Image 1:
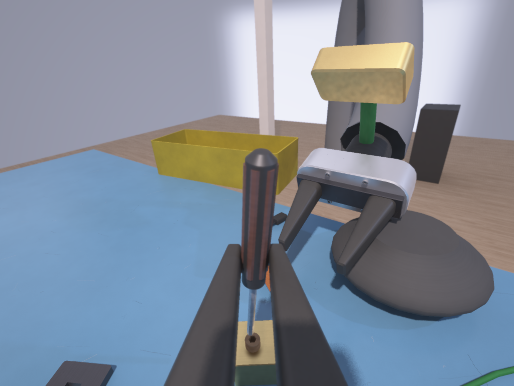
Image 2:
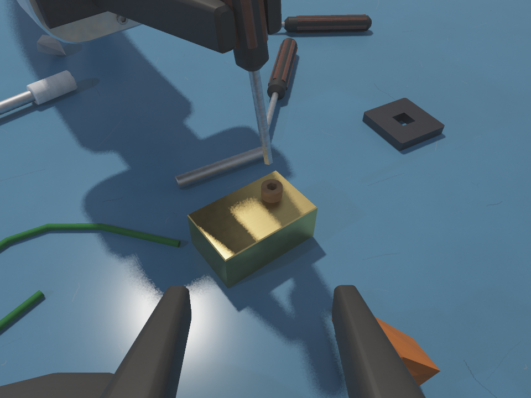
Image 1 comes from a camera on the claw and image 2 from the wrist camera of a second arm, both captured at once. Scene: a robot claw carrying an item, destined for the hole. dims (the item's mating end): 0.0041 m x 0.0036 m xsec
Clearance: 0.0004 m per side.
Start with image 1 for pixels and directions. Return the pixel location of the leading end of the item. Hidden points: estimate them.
(250, 332)
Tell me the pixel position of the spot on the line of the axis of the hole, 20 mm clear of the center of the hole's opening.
(250, 317)
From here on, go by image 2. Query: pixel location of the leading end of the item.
(268, 162)
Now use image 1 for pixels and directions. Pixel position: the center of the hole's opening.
(252, 339)
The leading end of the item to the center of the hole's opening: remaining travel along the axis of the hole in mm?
11.2 mm
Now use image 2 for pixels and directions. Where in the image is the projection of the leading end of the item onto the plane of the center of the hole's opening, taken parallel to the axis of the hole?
(268, 180)
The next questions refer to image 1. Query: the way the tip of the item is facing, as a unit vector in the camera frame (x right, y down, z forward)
[-0.05, 0.84, 0.53]
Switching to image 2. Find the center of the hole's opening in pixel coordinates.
(272, 185)
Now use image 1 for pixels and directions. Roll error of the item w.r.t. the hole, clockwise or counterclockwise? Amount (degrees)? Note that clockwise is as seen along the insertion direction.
Unclear from this view: somewhere between 8 degrees clockwise and 22 degrees counterclockwise. I'd look again from closer, or from another side.
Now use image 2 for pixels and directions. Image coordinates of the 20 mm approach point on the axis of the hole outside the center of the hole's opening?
(273, 151)
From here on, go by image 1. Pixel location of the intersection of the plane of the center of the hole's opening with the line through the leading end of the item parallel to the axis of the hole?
(251, 344)
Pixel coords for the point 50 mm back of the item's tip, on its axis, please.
(253, 276)
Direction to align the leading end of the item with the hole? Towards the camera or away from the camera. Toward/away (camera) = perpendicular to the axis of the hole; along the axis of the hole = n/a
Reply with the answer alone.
Away
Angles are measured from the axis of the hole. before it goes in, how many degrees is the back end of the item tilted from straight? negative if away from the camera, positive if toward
+7°
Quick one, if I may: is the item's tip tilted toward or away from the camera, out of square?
Away
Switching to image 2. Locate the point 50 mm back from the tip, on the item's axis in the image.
(251, 53)
